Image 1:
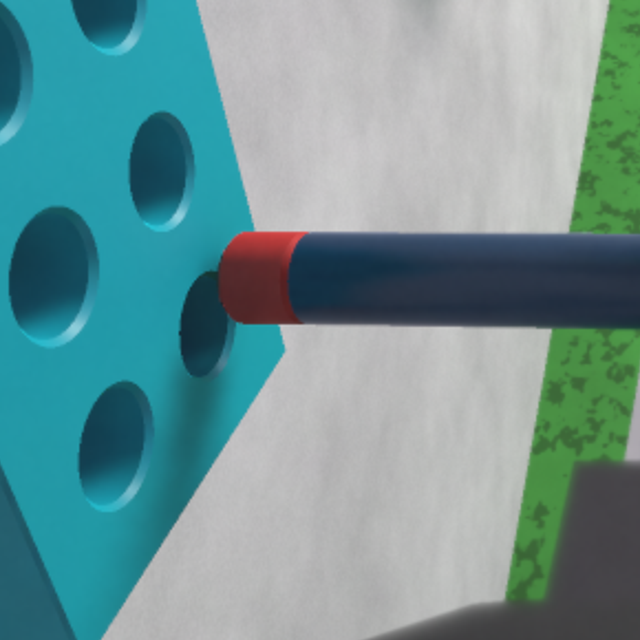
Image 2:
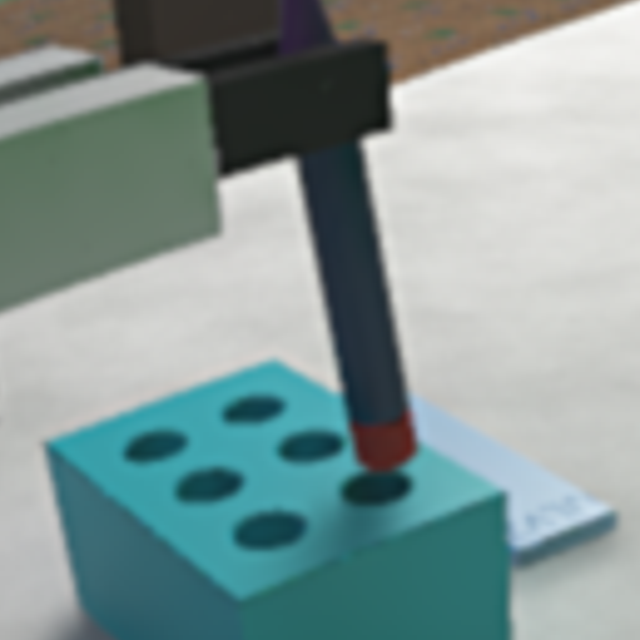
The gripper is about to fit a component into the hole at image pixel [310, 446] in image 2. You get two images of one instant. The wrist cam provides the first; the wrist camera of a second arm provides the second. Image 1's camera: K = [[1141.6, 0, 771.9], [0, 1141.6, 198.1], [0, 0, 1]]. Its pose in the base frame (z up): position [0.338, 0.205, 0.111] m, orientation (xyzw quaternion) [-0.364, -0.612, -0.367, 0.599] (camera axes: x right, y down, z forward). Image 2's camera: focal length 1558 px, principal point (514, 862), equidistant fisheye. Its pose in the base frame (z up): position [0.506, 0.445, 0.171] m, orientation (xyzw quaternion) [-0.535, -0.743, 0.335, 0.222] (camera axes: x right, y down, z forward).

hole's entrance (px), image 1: (163, 171)
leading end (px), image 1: (239, 277)
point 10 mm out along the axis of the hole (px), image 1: (249, 172)
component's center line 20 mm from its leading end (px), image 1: (389, 279)
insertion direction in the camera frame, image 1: [-1.00, -0.01, 0.01]
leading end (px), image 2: (387, 458)
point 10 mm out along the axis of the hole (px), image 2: (305, 398)
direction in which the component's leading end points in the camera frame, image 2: [0.12, 0.73, 0.68]
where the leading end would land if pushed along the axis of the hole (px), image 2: (388, 470)
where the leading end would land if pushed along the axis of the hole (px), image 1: (220, 277)
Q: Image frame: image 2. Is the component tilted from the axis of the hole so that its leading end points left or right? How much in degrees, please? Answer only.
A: 6° right
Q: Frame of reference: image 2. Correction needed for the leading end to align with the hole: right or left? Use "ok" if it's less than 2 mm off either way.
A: left
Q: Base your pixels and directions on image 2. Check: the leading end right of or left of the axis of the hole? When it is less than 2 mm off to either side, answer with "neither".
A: right
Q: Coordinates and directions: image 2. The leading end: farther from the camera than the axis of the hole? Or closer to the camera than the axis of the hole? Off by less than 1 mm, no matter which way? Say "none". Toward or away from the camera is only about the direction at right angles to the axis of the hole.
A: closer
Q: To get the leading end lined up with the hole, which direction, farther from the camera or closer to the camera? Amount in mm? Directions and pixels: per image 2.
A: 12.9 mm farther
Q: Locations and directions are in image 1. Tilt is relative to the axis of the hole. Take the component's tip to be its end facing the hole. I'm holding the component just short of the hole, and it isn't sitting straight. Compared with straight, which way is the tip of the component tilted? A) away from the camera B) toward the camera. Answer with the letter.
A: A
